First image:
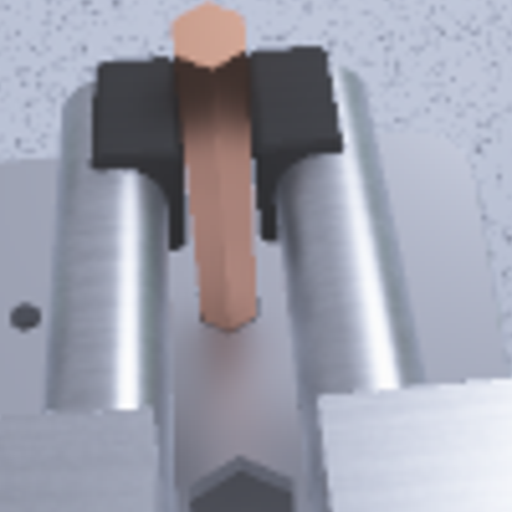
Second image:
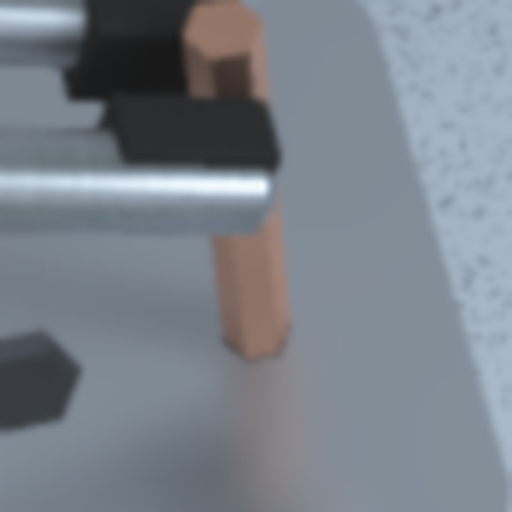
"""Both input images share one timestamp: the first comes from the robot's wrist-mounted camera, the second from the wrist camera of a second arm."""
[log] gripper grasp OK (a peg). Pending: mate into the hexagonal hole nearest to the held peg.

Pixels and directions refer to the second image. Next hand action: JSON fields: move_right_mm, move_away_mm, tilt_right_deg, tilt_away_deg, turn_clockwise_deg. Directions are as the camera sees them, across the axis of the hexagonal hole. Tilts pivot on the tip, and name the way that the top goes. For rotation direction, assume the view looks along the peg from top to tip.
{"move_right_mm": 0.0, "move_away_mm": 0.0, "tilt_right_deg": 0, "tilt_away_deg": 0, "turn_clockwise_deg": 0}
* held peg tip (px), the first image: x=228, y=303
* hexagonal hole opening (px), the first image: x=228, y=304
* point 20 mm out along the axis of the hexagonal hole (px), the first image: x=223, y=231
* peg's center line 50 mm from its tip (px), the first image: x=213, y=92
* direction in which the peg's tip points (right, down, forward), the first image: [0.06, 0.62, 0.79]
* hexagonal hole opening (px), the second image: x=256, y=332
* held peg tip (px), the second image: x=256, y=331
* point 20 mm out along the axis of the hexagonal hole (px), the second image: x=246, y=242
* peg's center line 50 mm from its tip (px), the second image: x=229, y=87
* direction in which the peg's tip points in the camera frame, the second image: [-0.01, 0.48, 0.88]
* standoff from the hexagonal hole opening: 0.2 mm
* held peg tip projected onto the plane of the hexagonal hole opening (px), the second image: x=256, y=331
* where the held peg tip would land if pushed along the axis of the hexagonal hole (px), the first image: x=228, y=303
